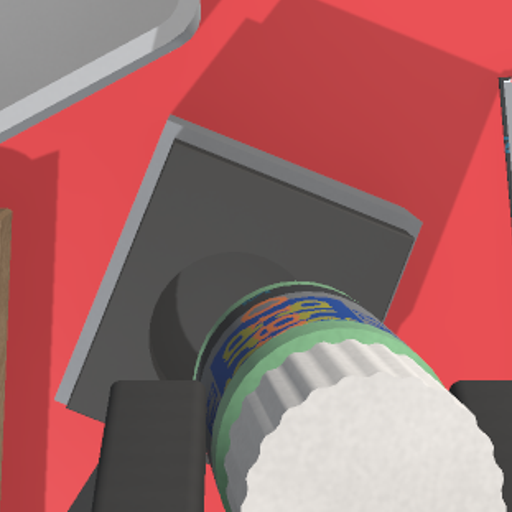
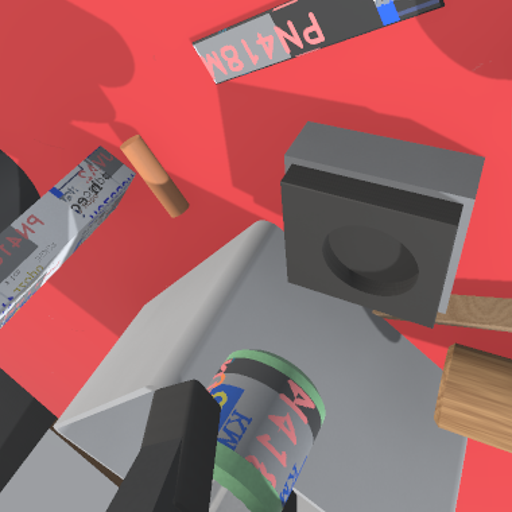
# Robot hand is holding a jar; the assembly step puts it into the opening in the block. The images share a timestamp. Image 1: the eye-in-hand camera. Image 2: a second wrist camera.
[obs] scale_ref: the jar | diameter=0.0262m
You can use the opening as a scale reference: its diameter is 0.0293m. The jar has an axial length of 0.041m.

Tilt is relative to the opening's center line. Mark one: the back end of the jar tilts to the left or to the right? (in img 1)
right
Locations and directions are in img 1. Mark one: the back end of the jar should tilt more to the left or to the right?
left
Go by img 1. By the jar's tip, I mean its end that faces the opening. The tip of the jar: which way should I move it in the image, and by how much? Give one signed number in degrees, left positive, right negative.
-6°
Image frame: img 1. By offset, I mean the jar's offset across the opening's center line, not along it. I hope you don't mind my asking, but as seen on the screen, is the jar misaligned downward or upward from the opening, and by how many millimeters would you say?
Upward, 7 mm
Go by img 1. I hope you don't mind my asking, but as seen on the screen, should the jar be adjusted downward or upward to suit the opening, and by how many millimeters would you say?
Downward, 7 mm
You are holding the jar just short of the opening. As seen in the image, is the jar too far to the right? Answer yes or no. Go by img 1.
Yes
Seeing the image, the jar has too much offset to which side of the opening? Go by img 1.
The right
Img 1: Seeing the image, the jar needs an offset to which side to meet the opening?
The left
